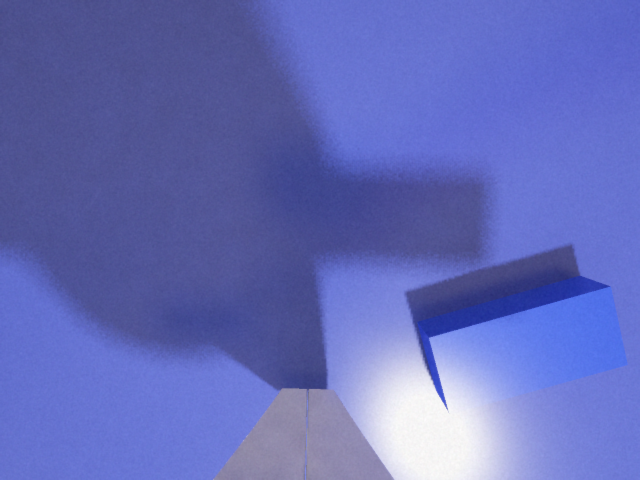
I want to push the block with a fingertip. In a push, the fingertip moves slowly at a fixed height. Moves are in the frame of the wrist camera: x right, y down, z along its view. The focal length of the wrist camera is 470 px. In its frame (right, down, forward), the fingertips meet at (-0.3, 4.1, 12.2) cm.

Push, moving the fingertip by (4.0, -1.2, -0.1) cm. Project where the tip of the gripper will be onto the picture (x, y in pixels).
(462, 351)

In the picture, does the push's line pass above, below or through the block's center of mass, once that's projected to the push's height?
Through it

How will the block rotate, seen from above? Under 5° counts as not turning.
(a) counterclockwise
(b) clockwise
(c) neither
c
